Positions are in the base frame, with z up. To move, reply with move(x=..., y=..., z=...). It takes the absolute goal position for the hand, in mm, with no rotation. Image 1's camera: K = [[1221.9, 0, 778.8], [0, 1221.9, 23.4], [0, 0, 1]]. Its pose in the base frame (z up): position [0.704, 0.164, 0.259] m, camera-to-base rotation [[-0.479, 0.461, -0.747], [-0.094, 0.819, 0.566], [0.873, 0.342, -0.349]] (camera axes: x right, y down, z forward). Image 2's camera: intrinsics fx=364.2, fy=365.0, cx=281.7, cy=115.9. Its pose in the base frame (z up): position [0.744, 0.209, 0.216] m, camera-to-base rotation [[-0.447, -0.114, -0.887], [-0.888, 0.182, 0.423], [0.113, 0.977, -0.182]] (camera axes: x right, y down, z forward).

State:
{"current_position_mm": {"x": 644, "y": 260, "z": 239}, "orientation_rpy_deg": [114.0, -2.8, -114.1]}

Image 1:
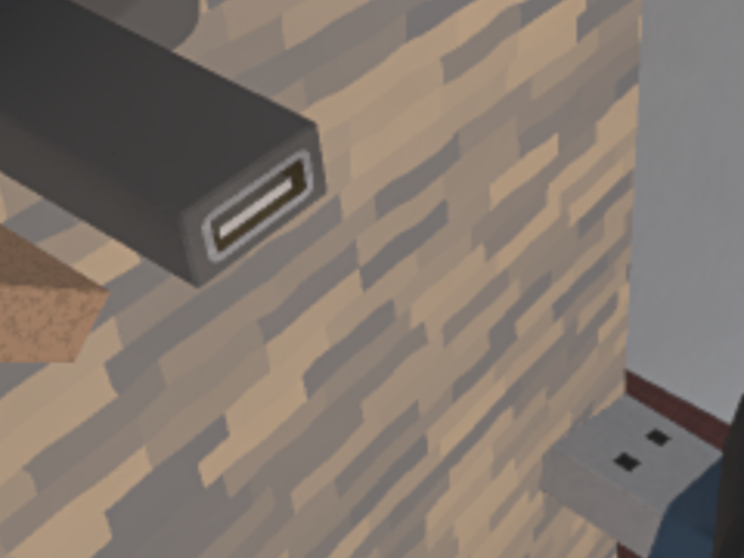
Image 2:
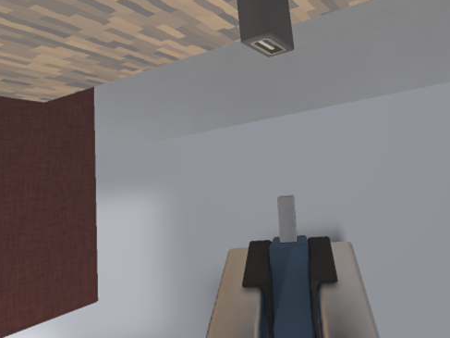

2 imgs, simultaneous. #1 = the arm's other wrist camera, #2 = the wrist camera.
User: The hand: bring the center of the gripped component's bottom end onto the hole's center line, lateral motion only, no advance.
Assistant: move(x=636, y=264, z=239)

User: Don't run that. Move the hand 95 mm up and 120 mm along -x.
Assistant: move(x=524, y=260, z=334)
